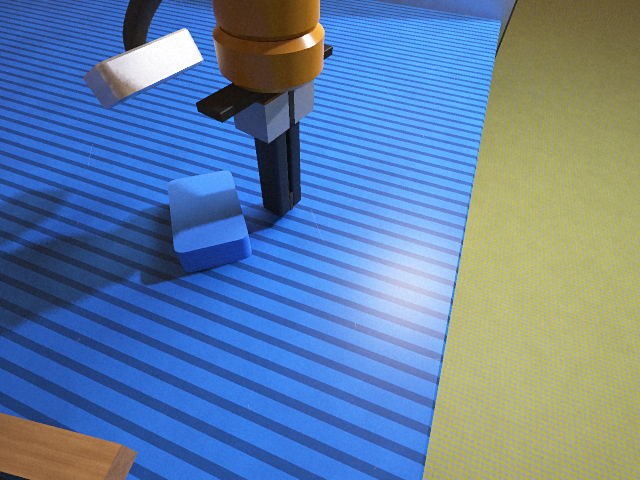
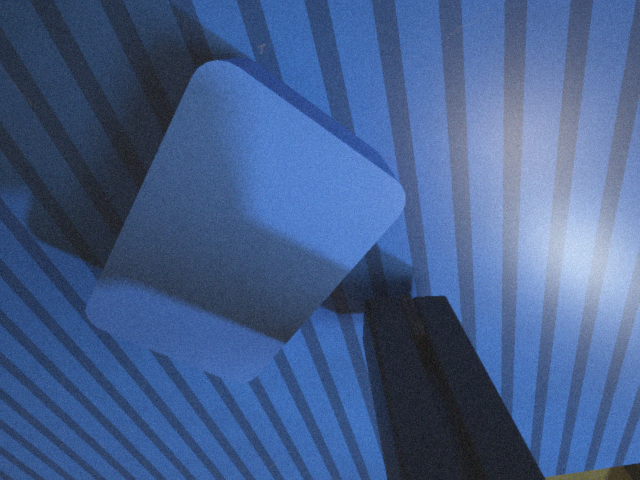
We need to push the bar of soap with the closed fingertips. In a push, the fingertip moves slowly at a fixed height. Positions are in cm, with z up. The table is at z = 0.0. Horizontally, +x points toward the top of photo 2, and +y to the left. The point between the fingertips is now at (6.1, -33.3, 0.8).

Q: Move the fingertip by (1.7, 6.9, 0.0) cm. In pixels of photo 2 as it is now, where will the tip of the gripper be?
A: (196, 280)

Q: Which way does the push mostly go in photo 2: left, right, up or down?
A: left

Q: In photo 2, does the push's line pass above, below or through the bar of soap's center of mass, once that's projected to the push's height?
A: Below it

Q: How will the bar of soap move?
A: It slides, and turns clockwise by about 45° (seen from above).

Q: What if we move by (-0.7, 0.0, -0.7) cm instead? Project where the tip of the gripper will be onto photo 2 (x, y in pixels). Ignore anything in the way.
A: (395, 317)

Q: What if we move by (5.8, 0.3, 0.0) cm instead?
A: (415, 154)

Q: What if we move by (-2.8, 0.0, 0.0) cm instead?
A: (394, 370)
